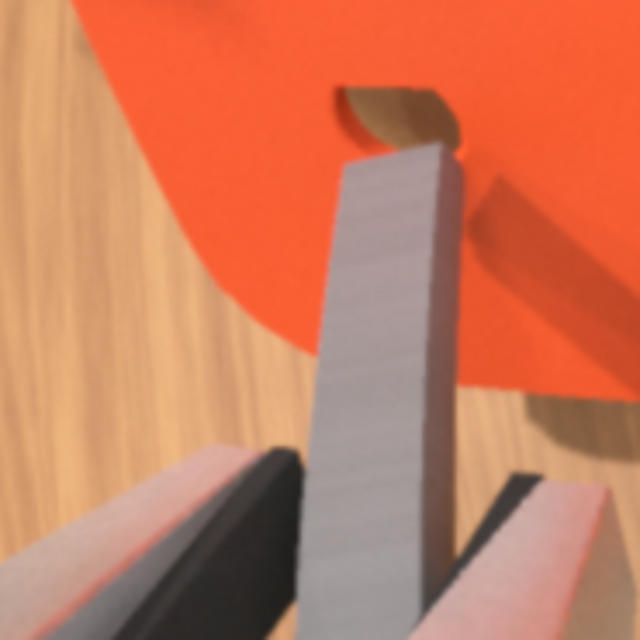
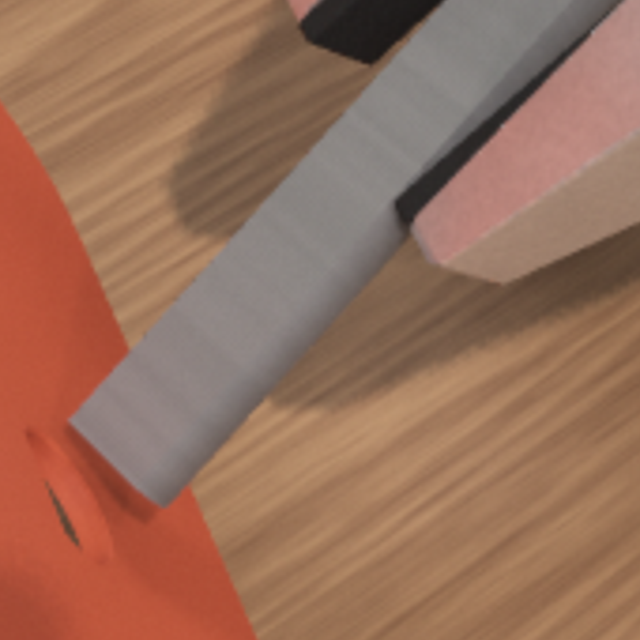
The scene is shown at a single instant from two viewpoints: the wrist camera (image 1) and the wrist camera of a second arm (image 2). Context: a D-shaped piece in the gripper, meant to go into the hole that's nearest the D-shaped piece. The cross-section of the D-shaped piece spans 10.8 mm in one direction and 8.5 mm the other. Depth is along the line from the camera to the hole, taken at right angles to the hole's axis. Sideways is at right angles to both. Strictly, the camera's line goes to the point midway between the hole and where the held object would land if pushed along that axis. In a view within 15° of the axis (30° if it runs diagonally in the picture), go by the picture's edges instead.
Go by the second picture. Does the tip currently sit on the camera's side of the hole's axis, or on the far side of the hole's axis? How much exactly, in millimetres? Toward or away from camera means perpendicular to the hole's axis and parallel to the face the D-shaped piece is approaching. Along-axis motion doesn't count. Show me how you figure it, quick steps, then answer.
The second picture: tip at [117, 464], hole at [68, 496]
The first picture: tip at [404, 181], hole at [396, 125]
Let g be the gap along the axis, d the offset away from the second picture's camera, and s the offset downward in the second picture
s ≈ -0.2 mm
In the second picture it looks 4.8 mm out along the axis: 0.96 g + 0.28 d = 4.8
In the first picture it looks 2.9 mm across the axis (right is positive): 0.94 d - 0.34 s = 2.9
Solving: g = 4.1 mm, d = 3.0 mm
=> Far side, 3.0 mm

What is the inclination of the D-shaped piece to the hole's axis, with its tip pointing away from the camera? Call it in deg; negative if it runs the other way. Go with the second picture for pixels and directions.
-9
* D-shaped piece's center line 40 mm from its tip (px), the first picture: [377, 577]
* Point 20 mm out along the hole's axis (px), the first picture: [302, 295]
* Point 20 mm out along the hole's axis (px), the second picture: [276, 370]
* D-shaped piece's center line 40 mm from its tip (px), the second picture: [445, 99]
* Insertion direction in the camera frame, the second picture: [-0.83, 0.52, 0.20]
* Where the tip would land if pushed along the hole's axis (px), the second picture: [76, 489]
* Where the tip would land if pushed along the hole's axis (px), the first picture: [421, 148]
